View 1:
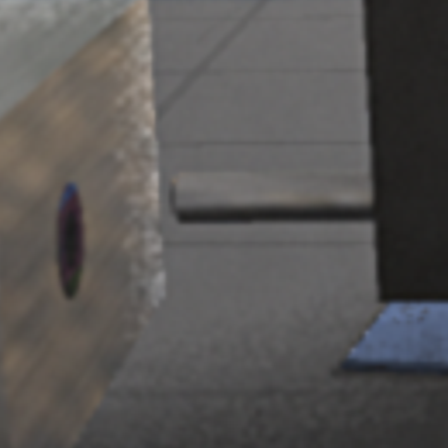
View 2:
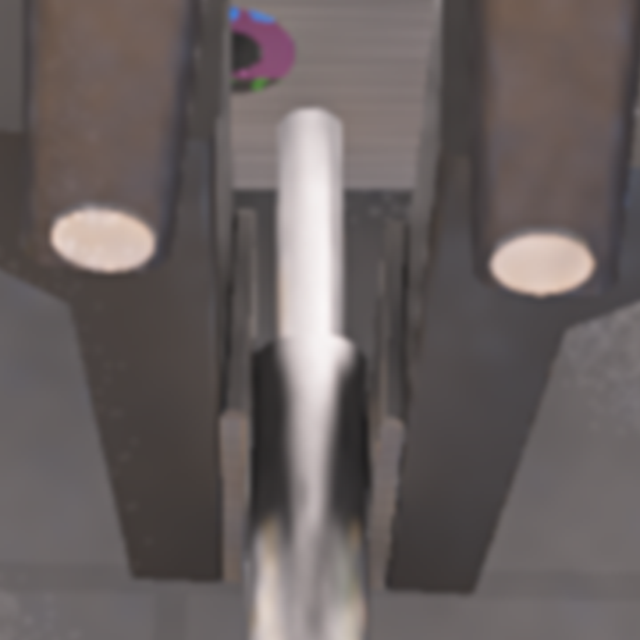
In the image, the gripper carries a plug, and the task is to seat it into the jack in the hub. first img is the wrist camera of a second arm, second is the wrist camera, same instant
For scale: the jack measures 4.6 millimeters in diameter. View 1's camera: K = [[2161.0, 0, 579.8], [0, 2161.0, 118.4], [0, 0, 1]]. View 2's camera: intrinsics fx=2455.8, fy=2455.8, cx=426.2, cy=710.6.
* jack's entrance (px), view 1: [70, 240]
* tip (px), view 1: [172, 198]
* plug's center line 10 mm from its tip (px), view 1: [302, 196]
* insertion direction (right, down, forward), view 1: [-1.00, 0.01, -0.01]
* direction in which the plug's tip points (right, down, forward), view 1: [-1.00, 0.01, -0.01]
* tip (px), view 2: [310, 121]
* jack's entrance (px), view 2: [228, 51]
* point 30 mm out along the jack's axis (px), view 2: [220, 454]
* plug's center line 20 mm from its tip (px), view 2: [309, 394]
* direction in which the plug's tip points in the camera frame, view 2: [-0.02, -0.92, 0.39]
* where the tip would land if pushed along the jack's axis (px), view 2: [310, 34]
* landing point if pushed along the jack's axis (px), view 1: [84, 199]

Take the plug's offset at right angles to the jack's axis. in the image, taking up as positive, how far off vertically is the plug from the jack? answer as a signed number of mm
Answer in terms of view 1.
+3.1 mm

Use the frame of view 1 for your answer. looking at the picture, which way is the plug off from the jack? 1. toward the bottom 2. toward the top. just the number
2

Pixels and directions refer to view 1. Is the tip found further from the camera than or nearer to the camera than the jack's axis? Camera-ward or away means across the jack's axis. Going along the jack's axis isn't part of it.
further

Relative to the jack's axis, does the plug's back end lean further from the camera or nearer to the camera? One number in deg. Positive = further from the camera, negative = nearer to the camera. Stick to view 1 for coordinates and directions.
0

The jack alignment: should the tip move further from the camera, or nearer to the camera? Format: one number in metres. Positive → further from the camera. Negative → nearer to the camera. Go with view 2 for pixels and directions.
0.0020

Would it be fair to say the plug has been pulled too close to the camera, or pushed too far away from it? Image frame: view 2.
pulled
